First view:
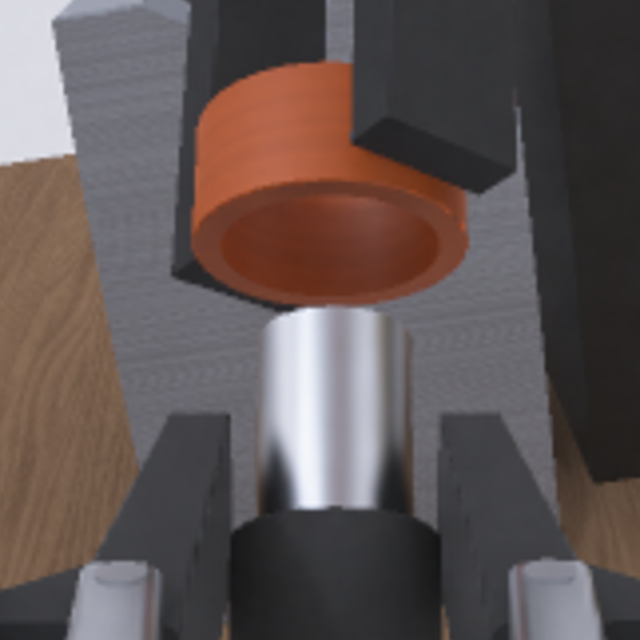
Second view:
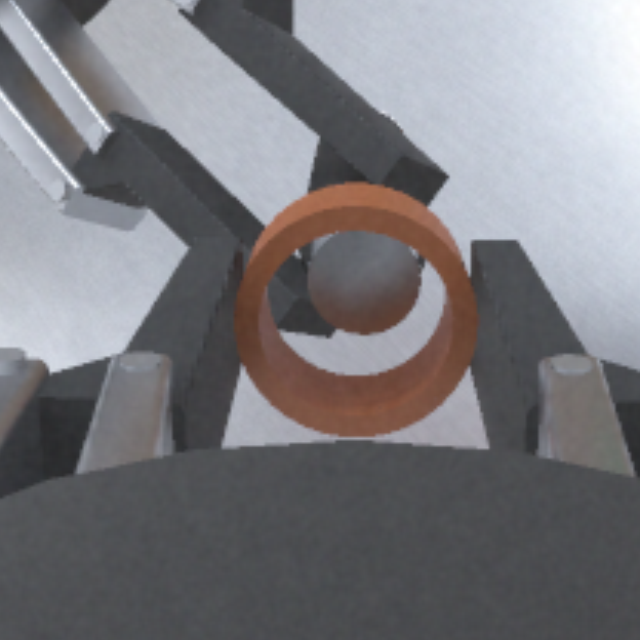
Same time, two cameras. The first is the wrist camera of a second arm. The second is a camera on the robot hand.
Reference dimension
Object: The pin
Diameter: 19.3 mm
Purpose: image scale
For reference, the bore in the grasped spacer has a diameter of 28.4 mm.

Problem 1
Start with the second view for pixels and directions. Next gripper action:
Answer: It's lined up and straight, so push it straight on.
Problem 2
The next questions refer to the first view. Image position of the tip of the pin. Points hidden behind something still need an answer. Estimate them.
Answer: (334, 339)
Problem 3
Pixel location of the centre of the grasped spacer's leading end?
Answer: (330, 249)
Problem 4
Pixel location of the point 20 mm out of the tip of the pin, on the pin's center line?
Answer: (334, 202)
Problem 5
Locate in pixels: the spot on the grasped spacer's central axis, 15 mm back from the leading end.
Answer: (330, 150)
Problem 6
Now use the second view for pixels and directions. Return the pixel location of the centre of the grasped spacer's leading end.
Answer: (356, 292)
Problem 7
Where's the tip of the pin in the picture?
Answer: (364, 281)
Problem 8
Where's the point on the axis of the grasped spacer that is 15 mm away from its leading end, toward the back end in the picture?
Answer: (356, 320)
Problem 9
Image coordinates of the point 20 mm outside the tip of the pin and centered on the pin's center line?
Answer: (365, 317)
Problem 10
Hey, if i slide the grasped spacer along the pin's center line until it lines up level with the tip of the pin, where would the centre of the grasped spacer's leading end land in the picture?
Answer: (356, 272)
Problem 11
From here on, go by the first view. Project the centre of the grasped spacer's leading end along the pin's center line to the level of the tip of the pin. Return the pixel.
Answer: (330, 332)
